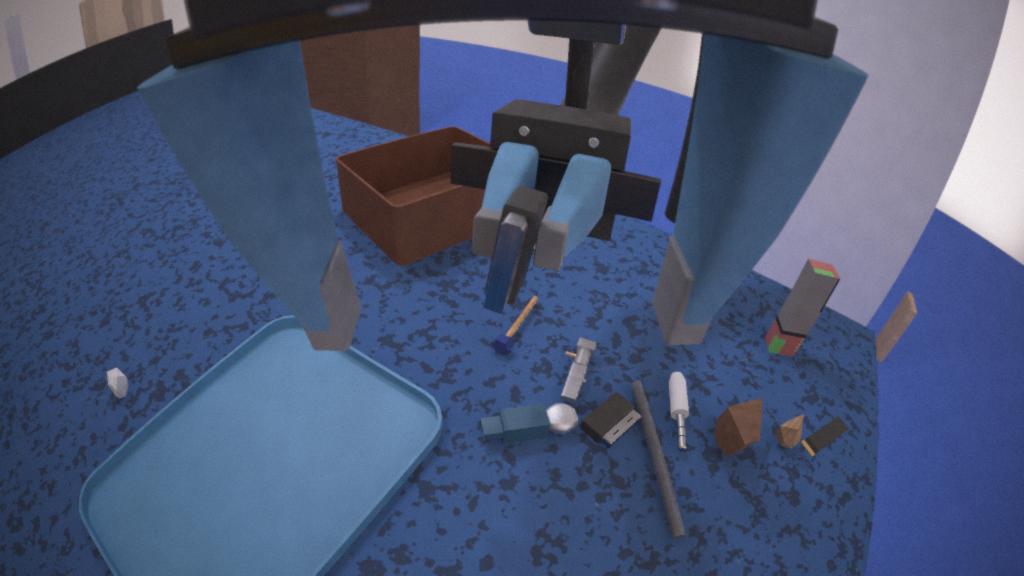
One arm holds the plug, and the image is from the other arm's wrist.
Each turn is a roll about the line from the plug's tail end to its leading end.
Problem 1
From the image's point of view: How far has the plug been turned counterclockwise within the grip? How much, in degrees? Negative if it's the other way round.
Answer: -8
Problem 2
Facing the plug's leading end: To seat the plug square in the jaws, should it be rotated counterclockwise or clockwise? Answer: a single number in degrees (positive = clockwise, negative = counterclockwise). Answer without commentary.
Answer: -8
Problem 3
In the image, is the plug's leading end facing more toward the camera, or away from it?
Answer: toward
